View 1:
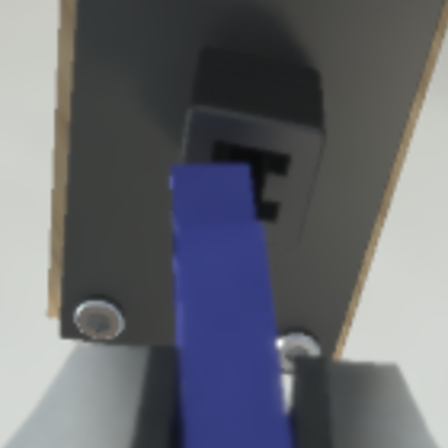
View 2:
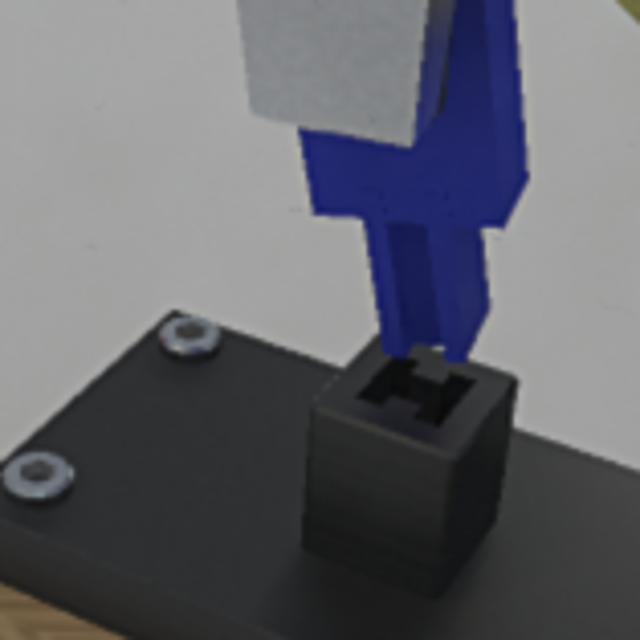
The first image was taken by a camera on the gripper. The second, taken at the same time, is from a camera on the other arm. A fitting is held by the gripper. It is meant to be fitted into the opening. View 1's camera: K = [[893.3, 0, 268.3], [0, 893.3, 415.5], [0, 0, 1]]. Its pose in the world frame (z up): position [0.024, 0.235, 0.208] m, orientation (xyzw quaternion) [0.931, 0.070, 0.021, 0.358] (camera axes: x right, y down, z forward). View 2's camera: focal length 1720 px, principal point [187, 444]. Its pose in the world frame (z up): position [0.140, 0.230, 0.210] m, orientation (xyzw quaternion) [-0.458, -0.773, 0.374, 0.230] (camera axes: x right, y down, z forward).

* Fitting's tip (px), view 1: [209, 194]
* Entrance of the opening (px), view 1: [246, 183]
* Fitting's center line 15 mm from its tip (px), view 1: [217, 303]
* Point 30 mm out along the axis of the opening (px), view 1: [234, 369]
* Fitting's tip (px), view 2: [437, 334]
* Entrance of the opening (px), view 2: [416, 389]
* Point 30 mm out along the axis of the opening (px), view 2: [455, 60]
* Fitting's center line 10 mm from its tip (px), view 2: [425, 236]
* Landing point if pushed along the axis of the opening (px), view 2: [433, 368]
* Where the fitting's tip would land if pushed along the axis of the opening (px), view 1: [211, 177]

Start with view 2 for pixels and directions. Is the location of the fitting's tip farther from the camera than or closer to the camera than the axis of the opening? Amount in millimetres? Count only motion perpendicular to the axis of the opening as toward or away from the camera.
3.3 mm farther

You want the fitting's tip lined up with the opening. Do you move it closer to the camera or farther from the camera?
Closer

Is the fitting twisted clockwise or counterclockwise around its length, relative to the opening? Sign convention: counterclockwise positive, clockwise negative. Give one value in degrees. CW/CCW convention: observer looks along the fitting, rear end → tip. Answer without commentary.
7

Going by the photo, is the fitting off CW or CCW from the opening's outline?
It's off 7° CCW.

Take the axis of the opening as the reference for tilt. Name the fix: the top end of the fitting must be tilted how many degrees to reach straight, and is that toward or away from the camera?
4 degrees away from the camera

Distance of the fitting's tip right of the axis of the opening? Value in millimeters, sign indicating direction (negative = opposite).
1.2

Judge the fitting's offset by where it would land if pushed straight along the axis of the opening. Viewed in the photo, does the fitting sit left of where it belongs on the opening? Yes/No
No

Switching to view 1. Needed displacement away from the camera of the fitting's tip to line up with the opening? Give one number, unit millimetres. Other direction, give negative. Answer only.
0.2

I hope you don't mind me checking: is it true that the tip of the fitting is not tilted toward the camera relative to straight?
No
